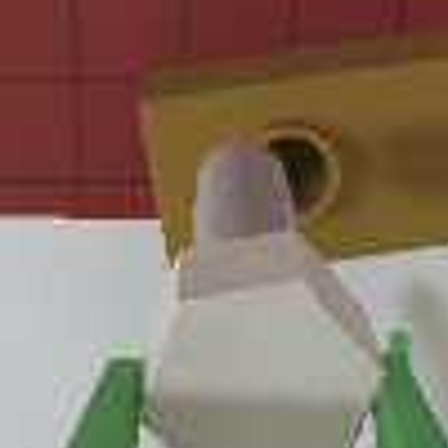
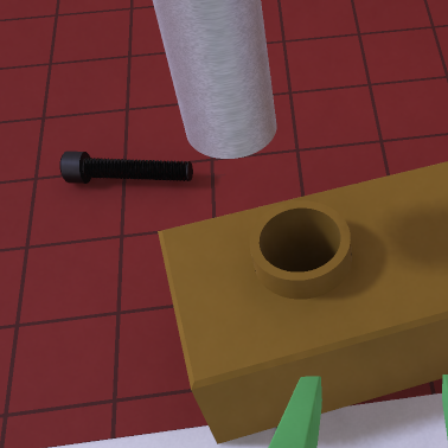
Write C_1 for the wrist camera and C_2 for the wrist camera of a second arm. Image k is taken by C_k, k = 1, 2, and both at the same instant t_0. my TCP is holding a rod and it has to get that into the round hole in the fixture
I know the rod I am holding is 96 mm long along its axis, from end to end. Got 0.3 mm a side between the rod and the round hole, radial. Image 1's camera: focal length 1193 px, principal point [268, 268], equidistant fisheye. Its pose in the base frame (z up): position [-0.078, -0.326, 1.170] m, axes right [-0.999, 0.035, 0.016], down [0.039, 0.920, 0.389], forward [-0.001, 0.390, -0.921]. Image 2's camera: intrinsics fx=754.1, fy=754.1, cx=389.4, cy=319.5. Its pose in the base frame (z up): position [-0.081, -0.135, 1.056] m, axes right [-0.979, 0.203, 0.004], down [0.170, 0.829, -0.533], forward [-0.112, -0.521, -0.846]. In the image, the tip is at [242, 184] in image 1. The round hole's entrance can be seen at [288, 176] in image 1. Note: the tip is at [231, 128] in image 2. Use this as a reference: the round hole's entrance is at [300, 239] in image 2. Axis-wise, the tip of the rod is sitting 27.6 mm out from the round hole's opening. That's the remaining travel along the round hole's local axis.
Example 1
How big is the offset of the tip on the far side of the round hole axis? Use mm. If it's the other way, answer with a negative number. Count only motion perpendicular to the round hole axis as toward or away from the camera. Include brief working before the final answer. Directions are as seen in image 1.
Image 1: tip at [242, 184], round hole at [288, 176]
Image 2: tip at [231, 128], round hole at [300, 239]
Let g be the gap along the axis, d the offset away from image 1's camera, and s the offset to the right in image 1
s ≈ -9.7 mm
In image 1 it looks 0.7 mm out along the axis: 0.32 g + 0.95 d + 0.06 s = 0.7
In image 2 it looks 23.3 mm out along the axis: 0.63 g - 0.78 d + 0.02 s = 23.3
Solving: g = 27.5 mm, d = -7.9 mm
Final answer: -7.9

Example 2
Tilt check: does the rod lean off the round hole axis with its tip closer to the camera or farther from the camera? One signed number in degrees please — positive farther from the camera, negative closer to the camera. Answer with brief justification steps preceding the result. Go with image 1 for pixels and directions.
Tip at [242, 184]
50 mm back along its center line: [249, 269]
If it were straight, that would be at [240, 288]
The difference has a component of 18.6 px closer to the camera
At about 5.91 px/mm, that's 18.6 / 5.91 = 3.1 mm
Its tail end leans asin(3.1 / 50) = 4° that way, so its tip points farther from the camera
Final answer: 4

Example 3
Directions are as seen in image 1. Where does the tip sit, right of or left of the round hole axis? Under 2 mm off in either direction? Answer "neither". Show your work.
Tip at [242, 184], round hole at [288, 176]
Gap along the axis ≈ 27.6 mm
Pushed straight in, it lands at [242, 143]
Its miss has a component of 44.4 px left
Scale that way ≈ 4.59 px/mm
Offset = 44.4 / 4.59 = 9.7 mm
Final answer: left

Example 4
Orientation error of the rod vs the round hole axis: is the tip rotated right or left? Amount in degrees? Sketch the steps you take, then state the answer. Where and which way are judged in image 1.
Tip at [242, 184]
50 mm back along its center line: [249, 269]
If it were straight, that would be at [240, 288]
The difference has a component of 9.8 px right
At about 6.43 px/mm, that's 9.8 / 6.43 = 1.5 mm
Its tail end leans asin(1.5 / 50) = 2° that way, so its tip points left
Final answer: left, 2 degrees
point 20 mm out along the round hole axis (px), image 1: [291, 207]
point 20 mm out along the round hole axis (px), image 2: [290, 177]
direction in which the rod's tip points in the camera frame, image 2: [-0.02, 0.59, 0.81]
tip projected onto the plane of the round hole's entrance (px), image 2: [252, 218]

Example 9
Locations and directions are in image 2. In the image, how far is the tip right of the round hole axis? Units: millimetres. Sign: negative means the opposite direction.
-9.5

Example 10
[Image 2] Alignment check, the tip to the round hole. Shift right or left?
right

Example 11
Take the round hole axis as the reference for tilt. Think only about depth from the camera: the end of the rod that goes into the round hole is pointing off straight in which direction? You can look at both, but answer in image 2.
Toward the camera

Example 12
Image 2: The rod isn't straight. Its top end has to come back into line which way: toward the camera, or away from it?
toward
